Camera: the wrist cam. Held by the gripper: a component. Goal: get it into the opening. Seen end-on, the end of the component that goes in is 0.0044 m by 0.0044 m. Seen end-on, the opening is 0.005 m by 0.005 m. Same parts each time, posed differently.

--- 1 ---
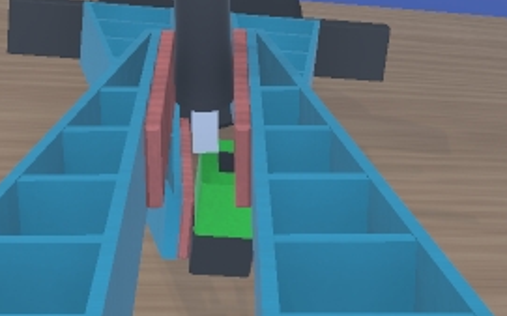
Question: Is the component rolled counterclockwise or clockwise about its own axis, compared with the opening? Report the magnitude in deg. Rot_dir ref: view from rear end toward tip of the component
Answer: Clockwise, 1°
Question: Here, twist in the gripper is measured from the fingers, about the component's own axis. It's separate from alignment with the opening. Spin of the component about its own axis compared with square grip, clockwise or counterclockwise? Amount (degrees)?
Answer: Counterclockwise, 1°
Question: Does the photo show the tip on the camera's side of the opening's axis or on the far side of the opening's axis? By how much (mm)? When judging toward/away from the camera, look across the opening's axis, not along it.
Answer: Far side, 1.6 mm
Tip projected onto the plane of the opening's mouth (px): x=204, y=151
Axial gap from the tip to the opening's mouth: 1.7 mm

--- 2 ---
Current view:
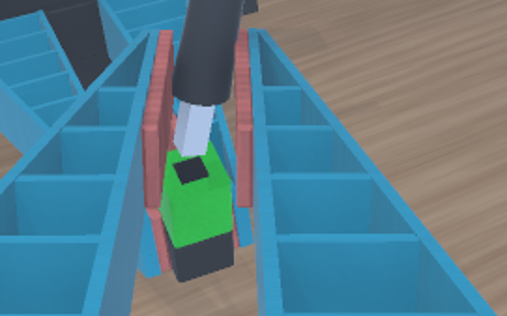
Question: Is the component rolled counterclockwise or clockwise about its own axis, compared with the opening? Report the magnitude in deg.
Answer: 0°
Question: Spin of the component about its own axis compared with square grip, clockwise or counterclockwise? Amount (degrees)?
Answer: Counterclockwise, 22°
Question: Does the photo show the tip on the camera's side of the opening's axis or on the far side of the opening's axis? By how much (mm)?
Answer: 0.0 mm
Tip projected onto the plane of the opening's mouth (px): x=190, y=170
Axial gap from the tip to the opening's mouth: 5.4 mm

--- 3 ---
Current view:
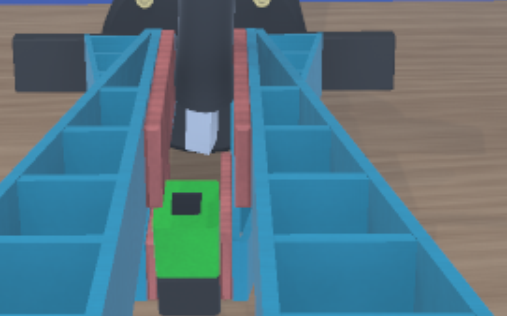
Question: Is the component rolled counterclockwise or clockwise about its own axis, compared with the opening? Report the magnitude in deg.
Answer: Clockwise, 17°
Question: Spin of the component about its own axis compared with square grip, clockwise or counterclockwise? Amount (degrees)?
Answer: Clockwise, 17°
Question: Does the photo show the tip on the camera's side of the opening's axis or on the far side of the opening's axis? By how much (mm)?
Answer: Far side, 6.6 mm
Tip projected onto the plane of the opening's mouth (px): x=202, y=175
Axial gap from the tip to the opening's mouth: 7.5 mm

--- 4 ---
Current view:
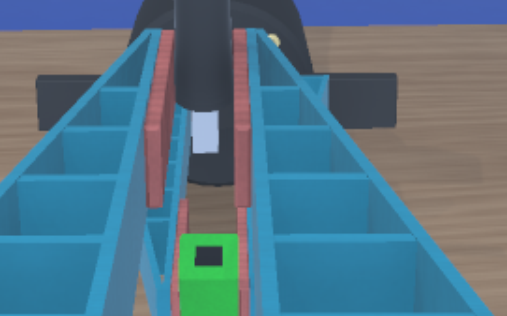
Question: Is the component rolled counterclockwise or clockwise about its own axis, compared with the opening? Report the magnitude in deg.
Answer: 0°
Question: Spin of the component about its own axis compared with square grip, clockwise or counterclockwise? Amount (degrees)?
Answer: 0°
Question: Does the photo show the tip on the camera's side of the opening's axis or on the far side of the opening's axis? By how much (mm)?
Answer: 0.0 mm
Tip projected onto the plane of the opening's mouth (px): x=208, y=255
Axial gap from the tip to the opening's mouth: 28.5 mm

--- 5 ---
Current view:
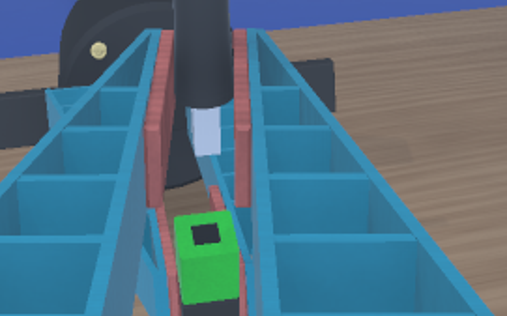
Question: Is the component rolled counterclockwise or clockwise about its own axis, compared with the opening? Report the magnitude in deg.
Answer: Clockwise, 1°
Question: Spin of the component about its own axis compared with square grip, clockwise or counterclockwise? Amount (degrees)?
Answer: Counterclockwise, 8°
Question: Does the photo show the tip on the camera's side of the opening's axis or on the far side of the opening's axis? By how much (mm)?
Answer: Camera's side, 5.6 mm
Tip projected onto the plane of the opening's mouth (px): x=209, y=255
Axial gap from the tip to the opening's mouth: 26.6 mm
